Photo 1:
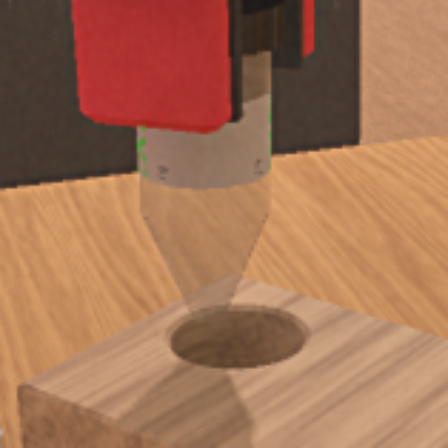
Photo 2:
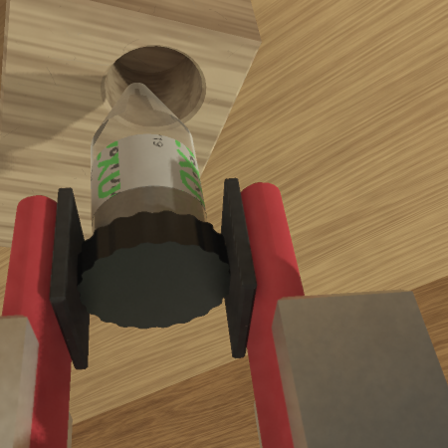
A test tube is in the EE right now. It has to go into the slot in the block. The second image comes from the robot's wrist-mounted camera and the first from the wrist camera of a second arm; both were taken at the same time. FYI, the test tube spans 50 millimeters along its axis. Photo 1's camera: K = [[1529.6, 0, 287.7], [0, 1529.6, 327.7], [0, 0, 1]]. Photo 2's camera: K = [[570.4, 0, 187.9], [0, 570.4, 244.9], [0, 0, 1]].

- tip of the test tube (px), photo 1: (207, 316)
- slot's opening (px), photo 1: (237, 335)
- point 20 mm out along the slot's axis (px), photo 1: (233, 219)
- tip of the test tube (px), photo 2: (137, 92)
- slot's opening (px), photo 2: (153, 91)
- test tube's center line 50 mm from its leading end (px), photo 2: (155, 287)
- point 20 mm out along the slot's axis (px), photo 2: (157, 153)
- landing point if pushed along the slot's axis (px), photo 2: (136, 79)
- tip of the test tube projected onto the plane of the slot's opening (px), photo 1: (208, 341)
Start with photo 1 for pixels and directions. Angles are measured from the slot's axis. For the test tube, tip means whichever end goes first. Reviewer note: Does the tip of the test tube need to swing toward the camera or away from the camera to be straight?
The tip needs to swing 2.0° away from the camera.
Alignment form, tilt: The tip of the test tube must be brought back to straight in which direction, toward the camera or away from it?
The tip must be brought back 2.0° away from the camera.
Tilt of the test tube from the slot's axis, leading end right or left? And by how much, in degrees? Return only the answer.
left, 0.9°
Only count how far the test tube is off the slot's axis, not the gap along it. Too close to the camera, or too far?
Too close.
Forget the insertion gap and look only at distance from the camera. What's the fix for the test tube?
Move it away from the camera.
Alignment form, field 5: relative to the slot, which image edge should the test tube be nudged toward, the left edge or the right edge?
Right edge
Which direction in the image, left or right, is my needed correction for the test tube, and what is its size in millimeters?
Right, 4.6 mm
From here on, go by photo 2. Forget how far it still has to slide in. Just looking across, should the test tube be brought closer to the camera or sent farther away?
farther away
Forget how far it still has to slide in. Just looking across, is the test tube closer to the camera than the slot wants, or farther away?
closer
